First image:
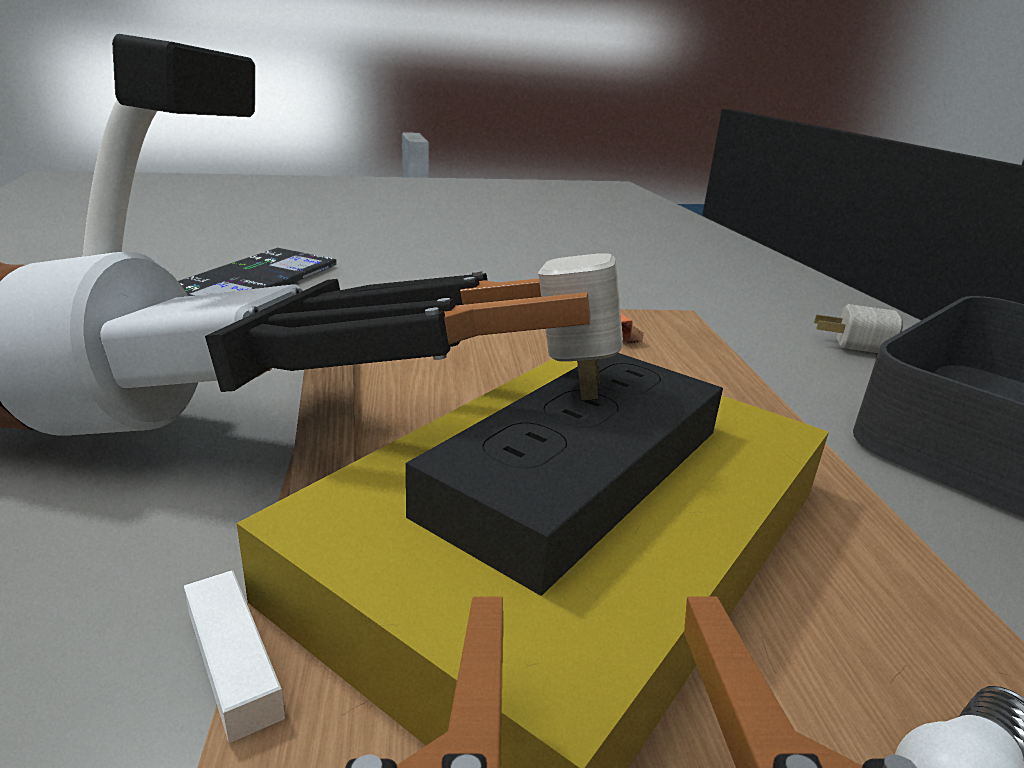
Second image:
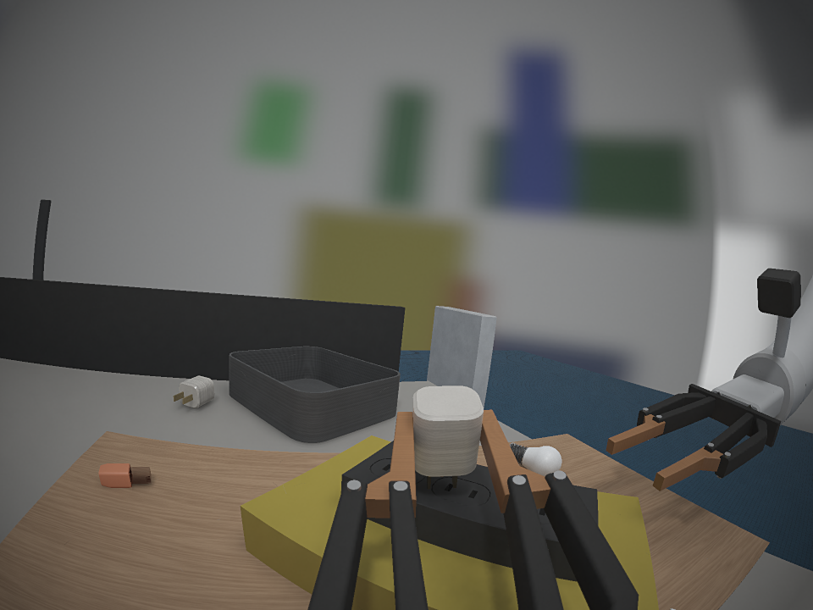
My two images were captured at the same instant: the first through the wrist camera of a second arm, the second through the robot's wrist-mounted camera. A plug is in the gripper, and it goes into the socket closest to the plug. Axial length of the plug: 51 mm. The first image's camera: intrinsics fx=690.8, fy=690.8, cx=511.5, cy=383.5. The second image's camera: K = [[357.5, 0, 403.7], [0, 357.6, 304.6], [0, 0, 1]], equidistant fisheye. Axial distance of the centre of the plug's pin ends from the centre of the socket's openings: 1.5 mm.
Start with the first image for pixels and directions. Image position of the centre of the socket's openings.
(581, 407)
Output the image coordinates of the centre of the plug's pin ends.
(591, 393)
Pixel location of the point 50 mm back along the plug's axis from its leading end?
(577, 264)
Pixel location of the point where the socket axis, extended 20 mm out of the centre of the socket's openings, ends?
(587, 358)
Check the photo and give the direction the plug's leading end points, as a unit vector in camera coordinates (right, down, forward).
[0.14, 0.94, 0.31]
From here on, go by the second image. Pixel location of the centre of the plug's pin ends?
(441, 484)
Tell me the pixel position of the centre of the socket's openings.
(461, 490)
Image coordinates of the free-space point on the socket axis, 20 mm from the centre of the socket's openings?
(467, 456)
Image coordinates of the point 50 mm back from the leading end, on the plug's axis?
(447, 401)
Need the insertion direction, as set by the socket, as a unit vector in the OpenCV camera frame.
[-0.10, 0.99, 0.06]
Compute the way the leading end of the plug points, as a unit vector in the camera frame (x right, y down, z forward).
[0.00, 0.96, 0.28]
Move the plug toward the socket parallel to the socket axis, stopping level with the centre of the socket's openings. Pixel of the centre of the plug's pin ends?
(440, 487)
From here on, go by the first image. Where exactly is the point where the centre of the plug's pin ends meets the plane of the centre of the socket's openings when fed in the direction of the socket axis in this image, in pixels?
(590, 397)
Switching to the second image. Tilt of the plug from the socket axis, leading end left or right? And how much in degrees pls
right, 3 degrees
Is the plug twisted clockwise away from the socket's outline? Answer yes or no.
No
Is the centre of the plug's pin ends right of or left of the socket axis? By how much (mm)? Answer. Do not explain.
left, 10.2 mm
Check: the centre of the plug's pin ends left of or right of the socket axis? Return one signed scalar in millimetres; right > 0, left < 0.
-10.2
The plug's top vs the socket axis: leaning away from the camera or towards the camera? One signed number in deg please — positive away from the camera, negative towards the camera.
-14
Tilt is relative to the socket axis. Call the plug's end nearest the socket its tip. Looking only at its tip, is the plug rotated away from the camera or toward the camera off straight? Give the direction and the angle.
Away from the camera, 14°
